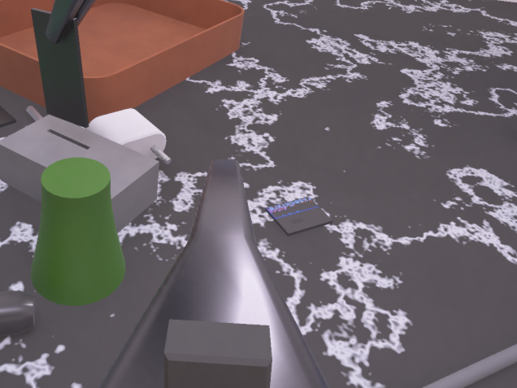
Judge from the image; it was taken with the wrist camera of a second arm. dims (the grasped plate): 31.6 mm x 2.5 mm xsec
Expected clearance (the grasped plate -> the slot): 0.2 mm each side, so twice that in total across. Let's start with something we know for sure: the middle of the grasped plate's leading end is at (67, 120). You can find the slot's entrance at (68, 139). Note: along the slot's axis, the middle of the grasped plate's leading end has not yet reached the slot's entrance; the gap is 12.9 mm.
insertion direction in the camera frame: [-0.08, 0.85, 0.51]
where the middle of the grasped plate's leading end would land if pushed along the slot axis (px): (68, 138)
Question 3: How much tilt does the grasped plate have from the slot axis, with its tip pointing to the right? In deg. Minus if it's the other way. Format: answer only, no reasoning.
+5
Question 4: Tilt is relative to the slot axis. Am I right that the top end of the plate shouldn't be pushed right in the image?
No
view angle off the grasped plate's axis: 62 degrees
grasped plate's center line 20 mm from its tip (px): (63, 89)
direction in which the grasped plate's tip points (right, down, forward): [0.00, 0.87, 0.50]
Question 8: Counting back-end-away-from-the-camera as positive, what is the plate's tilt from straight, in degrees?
2 degrees
